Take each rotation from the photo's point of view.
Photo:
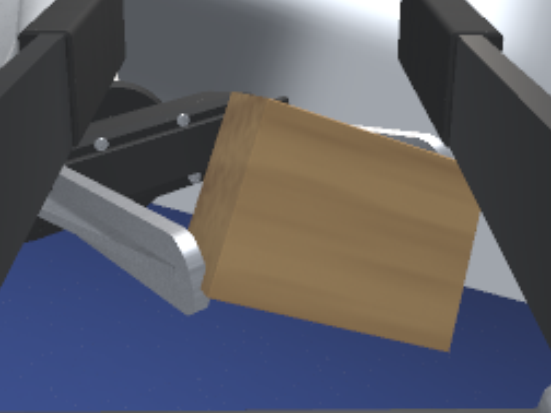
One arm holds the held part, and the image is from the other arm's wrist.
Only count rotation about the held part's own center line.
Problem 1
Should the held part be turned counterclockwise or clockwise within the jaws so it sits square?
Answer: Counterclockwise

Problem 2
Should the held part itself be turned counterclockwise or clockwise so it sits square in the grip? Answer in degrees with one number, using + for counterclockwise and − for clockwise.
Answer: 31
